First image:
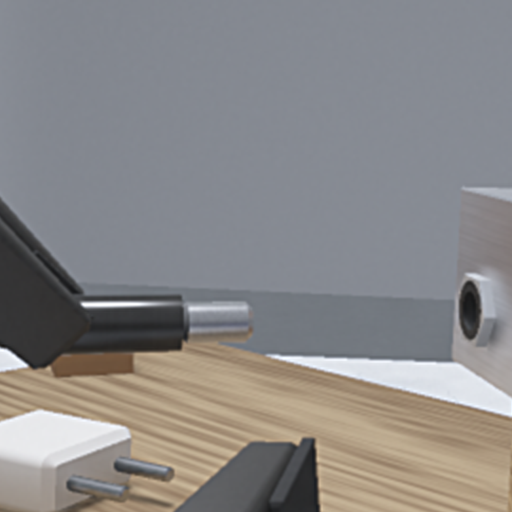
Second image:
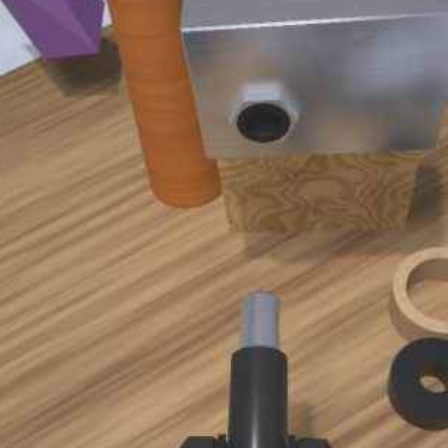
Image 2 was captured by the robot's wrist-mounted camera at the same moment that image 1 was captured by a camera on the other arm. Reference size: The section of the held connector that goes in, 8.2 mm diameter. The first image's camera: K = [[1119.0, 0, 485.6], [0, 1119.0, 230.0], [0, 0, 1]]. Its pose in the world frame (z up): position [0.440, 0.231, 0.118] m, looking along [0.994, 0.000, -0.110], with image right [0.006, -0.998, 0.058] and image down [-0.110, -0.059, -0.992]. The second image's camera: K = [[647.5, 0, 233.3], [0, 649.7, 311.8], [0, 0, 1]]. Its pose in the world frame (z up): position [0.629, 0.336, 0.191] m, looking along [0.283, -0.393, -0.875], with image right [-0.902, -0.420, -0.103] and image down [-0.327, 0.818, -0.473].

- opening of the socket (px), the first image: (469, 310)
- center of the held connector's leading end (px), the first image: (250, 321)
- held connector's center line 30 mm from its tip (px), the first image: (94, 324)
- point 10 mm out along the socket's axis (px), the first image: (426, 310)
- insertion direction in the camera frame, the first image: [0.92, 0.01, 0.38]
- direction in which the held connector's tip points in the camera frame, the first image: [0.92, 0.01, 0.38]
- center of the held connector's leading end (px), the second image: (260, 297)
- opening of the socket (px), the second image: (263, 123)
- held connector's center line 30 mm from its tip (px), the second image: (257, 436)
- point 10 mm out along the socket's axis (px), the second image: (262, 154)
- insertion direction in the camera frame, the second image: [0.04, -0.88, 0.47]
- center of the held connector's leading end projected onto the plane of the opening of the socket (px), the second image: (264, 128)
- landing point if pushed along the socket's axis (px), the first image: (469, 317)
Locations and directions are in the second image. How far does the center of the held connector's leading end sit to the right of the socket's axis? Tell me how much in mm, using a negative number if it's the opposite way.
+0.2
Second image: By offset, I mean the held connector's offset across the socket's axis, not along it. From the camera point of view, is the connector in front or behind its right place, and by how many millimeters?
Behind, 1.6 mm
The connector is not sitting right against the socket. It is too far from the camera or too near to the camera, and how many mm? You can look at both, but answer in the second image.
Too far from the camera, by 1.6 mm.
